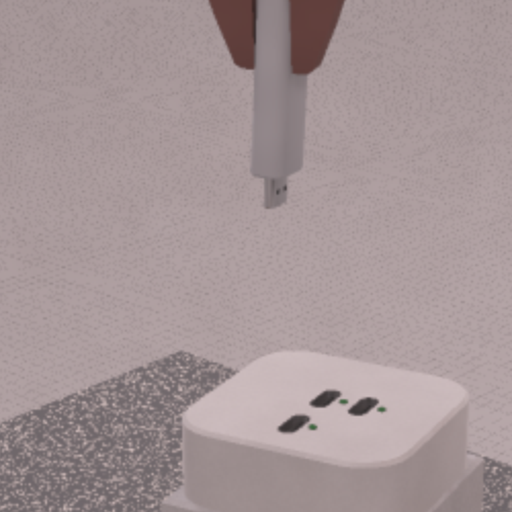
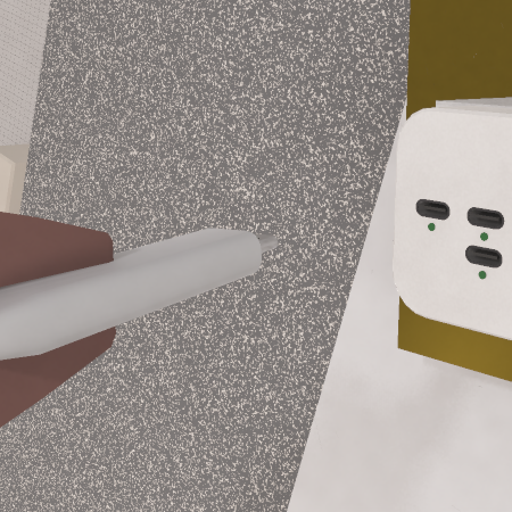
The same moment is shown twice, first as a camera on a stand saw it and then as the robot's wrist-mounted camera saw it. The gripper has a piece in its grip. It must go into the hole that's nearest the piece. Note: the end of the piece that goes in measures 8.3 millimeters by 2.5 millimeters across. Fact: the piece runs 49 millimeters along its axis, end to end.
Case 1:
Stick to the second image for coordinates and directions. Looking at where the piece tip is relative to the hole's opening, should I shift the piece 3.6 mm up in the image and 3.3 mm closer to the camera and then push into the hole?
No. That move goes the wrong way. Tilt the piece's rear end 2° up in the image and 3° farther from the camera, pivoting on its tip. Turn it 5° clockwise, as seen from its rear end. Move the piece 3.6 mm down in the image and 3.3 mm closer to the camera. Then slide it straight in.
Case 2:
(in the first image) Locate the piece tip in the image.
[275, 204]
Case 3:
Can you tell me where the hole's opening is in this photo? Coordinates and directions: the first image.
[294, 424]
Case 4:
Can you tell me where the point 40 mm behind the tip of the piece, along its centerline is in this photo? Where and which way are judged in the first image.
[284, 10]
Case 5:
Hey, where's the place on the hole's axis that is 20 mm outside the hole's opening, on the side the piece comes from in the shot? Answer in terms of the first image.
[294, 337]
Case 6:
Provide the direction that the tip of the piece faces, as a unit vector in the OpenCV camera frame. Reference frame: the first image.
[-0.06, 0.96, 0.28]
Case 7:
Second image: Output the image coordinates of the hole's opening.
[432, 209]
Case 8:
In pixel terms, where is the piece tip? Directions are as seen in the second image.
[261, 240]
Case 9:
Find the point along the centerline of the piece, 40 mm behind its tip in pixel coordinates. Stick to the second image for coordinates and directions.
[36, 313]
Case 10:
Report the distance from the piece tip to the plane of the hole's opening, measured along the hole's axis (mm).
50.4 mm
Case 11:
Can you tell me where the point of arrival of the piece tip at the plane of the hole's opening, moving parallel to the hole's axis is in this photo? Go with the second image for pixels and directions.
[418, 198]
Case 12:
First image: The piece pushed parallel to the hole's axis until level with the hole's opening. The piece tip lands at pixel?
[275, 429]
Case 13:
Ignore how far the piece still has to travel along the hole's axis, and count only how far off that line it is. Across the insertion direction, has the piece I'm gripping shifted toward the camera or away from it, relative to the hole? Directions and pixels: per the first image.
It has shifted toward the camera.
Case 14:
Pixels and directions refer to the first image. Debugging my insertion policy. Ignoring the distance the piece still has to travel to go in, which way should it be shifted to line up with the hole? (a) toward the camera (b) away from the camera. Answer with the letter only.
b
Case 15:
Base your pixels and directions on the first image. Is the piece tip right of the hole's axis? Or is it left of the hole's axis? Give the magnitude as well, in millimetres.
Left, 3.9 mm
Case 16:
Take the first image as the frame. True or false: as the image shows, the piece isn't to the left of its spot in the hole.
False
